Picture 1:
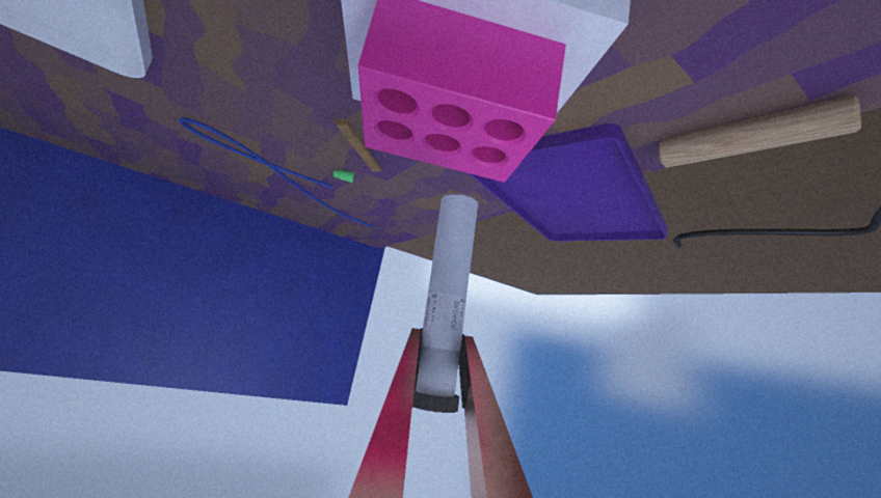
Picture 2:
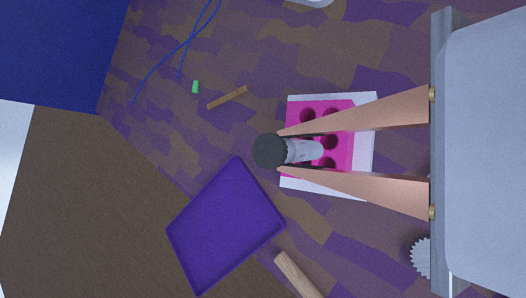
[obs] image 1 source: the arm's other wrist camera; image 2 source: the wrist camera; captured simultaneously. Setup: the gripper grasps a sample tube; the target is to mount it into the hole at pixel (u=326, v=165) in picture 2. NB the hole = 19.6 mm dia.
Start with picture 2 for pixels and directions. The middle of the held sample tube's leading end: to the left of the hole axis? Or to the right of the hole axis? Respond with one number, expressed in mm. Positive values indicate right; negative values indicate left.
-0.6
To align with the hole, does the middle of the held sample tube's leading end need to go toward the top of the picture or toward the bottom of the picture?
Down
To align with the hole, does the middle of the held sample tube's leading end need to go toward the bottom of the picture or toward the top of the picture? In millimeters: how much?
Down, 14.7 mm
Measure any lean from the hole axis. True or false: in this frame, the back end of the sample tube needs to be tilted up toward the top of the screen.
True
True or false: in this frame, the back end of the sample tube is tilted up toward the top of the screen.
False
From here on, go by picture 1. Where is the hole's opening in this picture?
(503, 133)
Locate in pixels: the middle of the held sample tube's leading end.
(459, 200)
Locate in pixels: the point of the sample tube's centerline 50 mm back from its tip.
(446, 303)
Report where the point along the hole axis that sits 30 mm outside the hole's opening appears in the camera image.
(493, 187)
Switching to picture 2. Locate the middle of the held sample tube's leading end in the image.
(314, 150)
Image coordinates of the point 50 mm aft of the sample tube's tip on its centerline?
(294, 150)
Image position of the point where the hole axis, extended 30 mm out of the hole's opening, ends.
(318, 165)
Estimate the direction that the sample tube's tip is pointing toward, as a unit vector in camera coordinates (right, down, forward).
[0.50, 0.00, 0.87]
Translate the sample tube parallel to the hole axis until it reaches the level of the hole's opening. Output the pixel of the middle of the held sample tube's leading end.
(325, 152)
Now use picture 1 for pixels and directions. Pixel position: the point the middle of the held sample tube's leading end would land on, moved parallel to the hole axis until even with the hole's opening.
(474, 127)
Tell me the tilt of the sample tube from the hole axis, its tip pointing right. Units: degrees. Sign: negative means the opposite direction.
-3
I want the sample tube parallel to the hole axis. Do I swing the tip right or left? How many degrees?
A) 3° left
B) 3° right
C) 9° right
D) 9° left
B
